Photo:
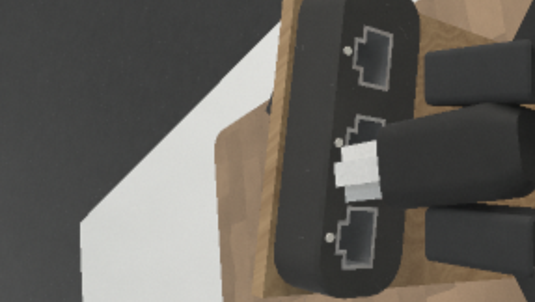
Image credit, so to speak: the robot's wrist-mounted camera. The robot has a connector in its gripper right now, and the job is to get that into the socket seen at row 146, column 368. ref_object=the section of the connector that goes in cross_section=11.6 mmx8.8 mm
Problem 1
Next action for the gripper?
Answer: Tilt the connector's back end 7.8 deg down in the image, pivoting on its tip. Twist it 6.9 deg clockwise, as seen from its back end. Shift the connector 6.1 mm up in the image and 8.1 mm away from the camera. Then guide it straight in.
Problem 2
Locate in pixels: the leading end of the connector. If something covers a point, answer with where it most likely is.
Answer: (354, 173)
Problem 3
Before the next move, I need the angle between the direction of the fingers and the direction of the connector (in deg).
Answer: 7.8
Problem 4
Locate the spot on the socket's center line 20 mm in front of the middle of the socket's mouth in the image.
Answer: (429, 147)
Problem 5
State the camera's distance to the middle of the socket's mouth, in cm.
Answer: 15.0 cm
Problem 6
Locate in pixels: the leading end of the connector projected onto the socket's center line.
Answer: (384, 147)
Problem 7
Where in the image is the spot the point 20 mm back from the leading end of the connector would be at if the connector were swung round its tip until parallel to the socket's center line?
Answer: (420, 177)
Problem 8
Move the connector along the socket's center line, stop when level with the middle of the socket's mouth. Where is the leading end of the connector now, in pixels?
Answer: (338, 173)
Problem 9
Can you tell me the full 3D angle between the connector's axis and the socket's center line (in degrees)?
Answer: 7.8
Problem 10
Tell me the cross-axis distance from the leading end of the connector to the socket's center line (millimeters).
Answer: 10.2
